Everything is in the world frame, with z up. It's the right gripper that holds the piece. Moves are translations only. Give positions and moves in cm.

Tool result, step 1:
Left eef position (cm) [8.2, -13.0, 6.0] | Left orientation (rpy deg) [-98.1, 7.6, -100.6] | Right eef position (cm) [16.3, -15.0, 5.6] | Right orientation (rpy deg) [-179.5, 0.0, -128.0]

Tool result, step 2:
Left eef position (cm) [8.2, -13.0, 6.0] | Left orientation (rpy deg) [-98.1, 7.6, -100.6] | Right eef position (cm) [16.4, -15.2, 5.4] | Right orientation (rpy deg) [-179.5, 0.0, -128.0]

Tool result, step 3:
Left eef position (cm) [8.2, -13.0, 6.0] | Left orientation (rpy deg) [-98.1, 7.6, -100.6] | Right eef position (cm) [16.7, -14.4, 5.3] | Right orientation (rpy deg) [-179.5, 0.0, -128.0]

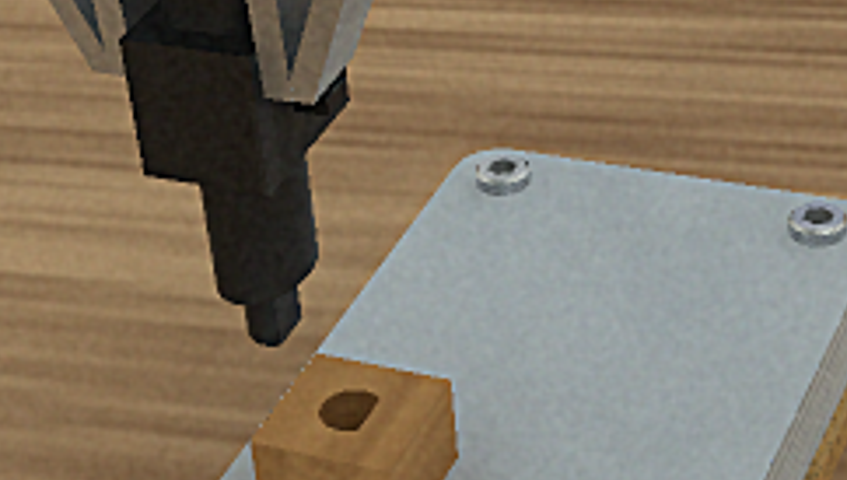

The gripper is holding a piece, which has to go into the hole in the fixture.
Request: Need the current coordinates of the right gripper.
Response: [16.7, -14.4, 5.3]
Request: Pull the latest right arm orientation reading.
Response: [-179.5, 0.0, -128.0]
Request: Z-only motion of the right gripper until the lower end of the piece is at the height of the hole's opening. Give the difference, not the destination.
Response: [0.0, 0.0, -0.7]
